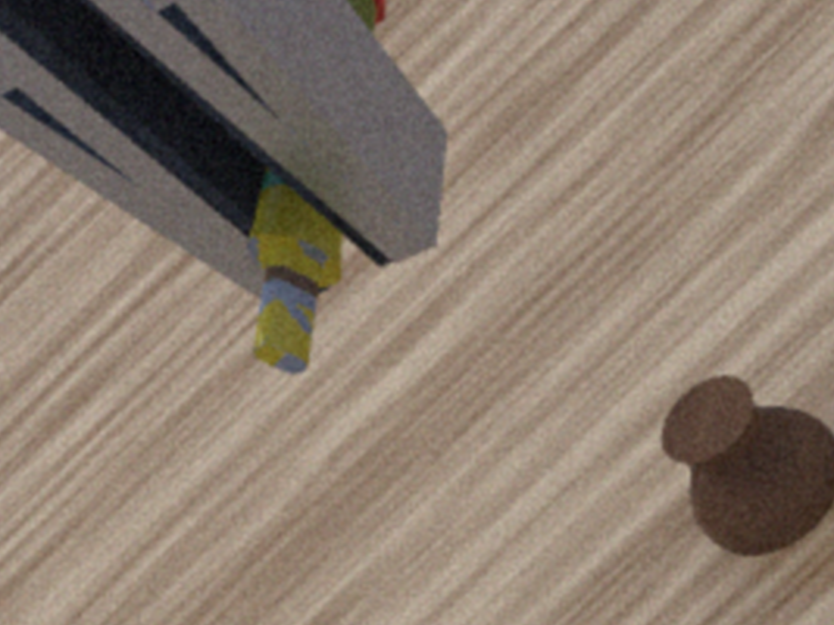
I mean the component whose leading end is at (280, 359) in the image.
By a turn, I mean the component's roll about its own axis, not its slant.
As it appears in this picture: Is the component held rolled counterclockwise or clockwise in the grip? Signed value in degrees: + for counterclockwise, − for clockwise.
19
